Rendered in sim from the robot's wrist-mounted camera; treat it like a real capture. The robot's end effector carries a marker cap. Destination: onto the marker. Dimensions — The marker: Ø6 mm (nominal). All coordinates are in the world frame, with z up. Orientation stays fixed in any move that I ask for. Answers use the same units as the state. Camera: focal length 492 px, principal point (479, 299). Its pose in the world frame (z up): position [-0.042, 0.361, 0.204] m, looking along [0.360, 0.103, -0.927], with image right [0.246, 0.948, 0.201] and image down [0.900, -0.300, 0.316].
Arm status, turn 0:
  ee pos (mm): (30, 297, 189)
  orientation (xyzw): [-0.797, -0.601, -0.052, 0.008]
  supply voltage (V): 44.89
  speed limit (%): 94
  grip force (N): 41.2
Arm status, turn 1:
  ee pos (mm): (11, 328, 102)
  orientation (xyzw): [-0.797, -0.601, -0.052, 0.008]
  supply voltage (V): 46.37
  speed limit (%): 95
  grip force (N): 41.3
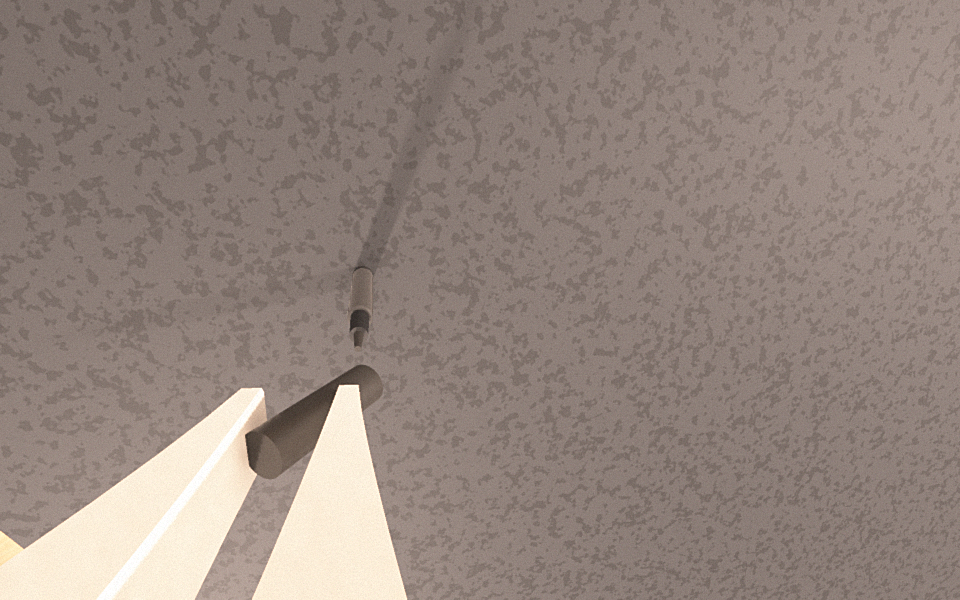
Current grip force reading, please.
41.3 N

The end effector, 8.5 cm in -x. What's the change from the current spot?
(-85, 0, 0)

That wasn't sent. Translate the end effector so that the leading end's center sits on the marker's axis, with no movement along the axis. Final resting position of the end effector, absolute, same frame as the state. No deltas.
(7, 327, 102)
